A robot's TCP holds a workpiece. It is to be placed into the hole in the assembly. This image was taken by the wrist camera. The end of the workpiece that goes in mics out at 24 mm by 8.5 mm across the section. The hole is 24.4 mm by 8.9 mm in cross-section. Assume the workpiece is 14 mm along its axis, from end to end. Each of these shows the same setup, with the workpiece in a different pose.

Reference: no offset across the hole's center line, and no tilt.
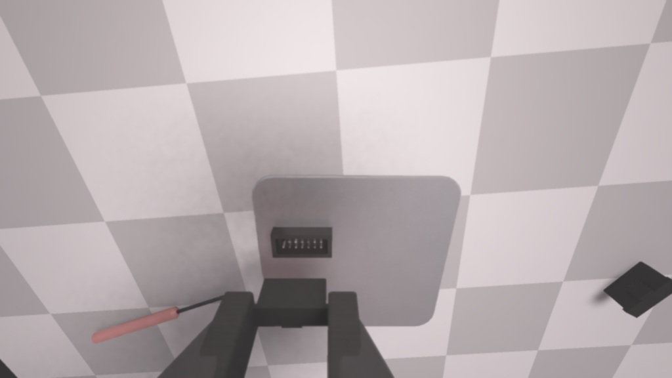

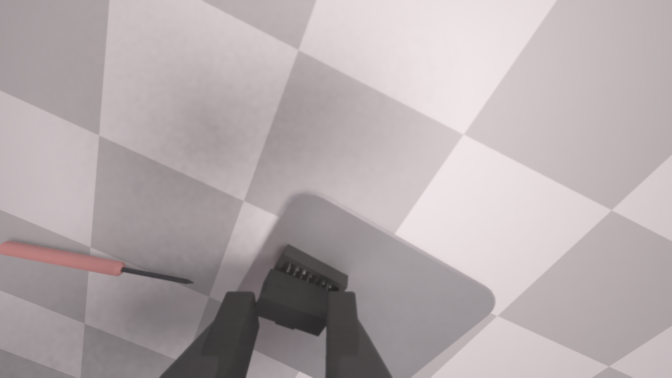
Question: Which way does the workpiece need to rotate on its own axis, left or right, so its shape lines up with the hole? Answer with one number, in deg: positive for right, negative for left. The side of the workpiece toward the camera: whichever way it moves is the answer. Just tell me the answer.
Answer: 2.6
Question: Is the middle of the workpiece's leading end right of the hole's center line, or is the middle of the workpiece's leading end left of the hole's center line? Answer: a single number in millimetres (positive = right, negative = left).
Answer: -4
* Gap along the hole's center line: 3 mm

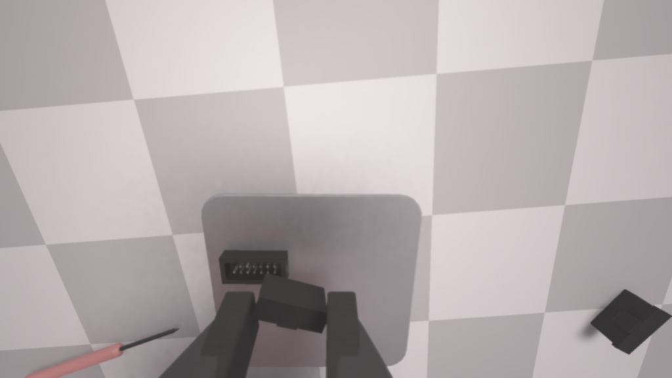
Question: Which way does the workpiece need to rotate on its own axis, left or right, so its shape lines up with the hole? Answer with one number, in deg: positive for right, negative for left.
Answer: -20.9
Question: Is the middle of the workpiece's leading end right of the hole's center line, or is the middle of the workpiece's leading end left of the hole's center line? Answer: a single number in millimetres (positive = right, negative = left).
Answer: 18
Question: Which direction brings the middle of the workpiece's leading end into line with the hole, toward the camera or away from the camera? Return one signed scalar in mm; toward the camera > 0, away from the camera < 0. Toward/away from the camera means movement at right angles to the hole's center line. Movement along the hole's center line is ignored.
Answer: -7
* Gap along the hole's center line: 13 mm

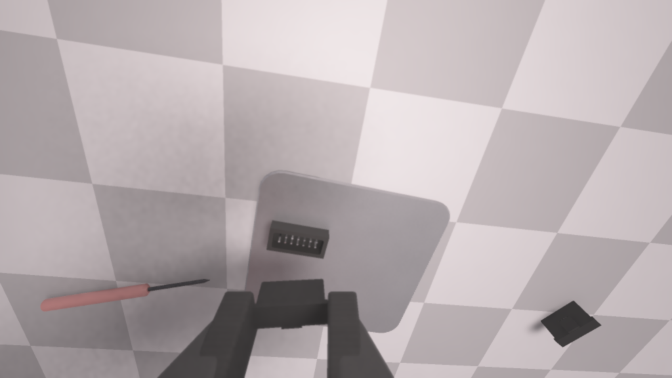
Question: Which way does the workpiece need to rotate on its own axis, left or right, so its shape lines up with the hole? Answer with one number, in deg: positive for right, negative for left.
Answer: 13.1
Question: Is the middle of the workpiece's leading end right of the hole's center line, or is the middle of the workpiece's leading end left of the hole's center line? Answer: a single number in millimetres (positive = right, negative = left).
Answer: 0
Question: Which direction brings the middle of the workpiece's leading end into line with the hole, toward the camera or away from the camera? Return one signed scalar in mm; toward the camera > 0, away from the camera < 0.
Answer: 0
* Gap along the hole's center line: 29 mm
